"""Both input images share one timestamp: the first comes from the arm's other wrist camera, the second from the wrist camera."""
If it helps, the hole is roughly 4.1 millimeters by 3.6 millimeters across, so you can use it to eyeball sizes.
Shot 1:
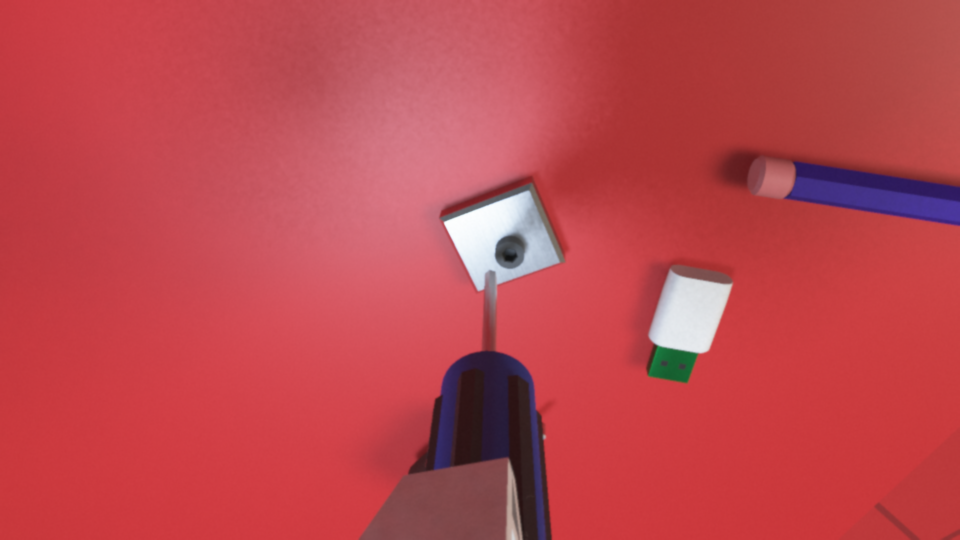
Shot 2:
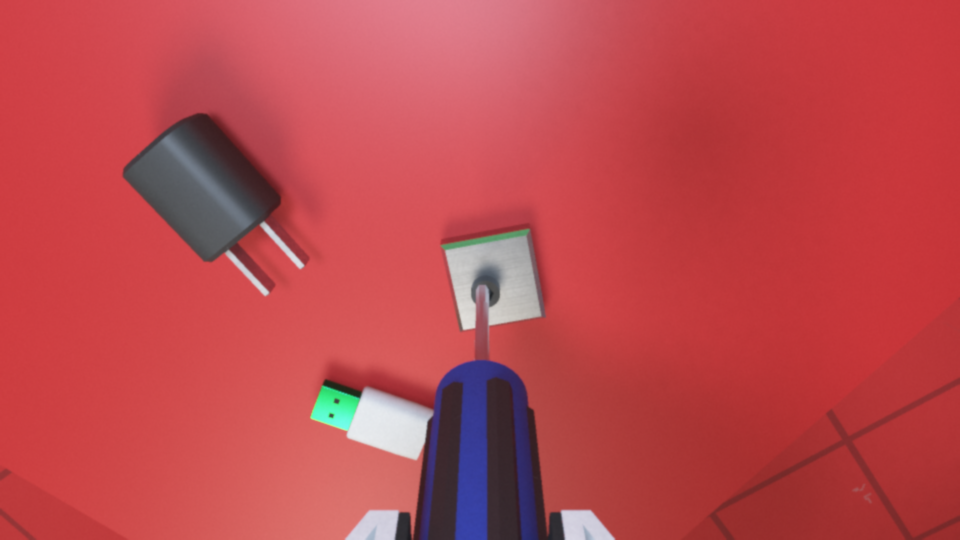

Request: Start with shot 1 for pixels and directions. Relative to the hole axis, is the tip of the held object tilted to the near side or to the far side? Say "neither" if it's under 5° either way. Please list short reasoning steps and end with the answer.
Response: If it were straight, the held object would be seen about 28° from end-on
It's seen about 26° from end-on
Its rear end leans 28 - 26 = 2° to the near side, so its tip points to the far side
So: neither
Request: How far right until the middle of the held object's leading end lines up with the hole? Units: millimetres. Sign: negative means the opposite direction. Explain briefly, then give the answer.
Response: Tip at [490, 274], hole at [509, 255]
Gap along the axis ≈ 7.9 mm
Pushed straight in, it lands at [492, 261]
Its miss has a component of 16.2 px left
Scale that way ≈ 3.78 px/mm
Offset = 16.2 / 3.78 = 4.3 mm
So: 4.3
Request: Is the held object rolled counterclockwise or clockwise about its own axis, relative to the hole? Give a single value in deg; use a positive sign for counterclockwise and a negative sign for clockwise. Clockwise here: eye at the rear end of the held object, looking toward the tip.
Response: -11
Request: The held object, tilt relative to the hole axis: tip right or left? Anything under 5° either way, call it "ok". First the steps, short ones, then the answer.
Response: Tip at [490, 274]
50 mm back along its center line: [487, 389]
If it were straight, that would be at [475, 393]
The difference has a component of 12.2 px right
At about 5.16 px/mm, that's 12.2 / 5.16 = 2.4 mm
Its rear end leans asin(2.4 / 50) = 3° that way, so its tip points left
So: ok
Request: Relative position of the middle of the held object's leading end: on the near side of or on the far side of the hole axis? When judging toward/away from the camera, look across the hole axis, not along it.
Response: far side
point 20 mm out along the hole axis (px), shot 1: [506, 292]
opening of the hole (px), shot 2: [485, 294]
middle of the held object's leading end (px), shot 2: [482, 289]
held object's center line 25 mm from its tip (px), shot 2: [482, 336]
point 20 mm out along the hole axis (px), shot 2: [484, 326]
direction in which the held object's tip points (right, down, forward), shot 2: [0.01, -0.40, 0.92]
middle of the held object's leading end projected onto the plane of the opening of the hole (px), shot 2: [482, 278]
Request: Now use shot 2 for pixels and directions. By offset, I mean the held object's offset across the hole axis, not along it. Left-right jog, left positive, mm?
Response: -0.9 mm
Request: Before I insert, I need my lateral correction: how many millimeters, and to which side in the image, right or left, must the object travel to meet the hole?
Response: 0.9 mm, right
